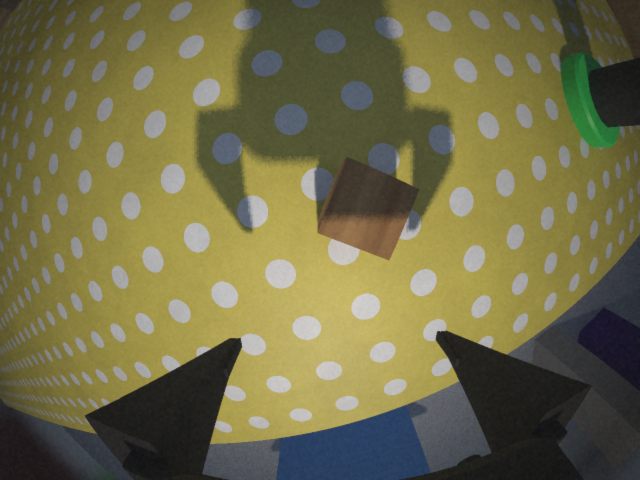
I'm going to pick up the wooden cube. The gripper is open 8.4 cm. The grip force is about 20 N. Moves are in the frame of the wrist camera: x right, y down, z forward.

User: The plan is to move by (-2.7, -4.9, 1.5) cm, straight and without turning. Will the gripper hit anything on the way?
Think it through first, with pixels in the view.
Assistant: Path of the gripper's tip: (341, 343) to (278, 225)
Height above the table: 5.2 cm to 2.7 cm
After 4.2 cm, a finger hits the wooden cube at (391, 250).
Answer: Yes.

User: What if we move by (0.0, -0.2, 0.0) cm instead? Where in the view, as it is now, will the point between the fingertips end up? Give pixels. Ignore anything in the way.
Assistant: (341, 338)

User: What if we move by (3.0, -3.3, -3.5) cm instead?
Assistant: (460, 274)

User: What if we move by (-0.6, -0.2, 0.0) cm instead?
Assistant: (327, 340)

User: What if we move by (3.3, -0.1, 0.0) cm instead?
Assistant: (417, 336)

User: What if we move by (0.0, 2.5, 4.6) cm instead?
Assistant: (334, 351)

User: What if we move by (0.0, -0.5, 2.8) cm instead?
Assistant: (337, 314)

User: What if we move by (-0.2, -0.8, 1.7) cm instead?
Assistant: (334, 314)

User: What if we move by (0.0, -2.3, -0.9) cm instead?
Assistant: (344, 294)
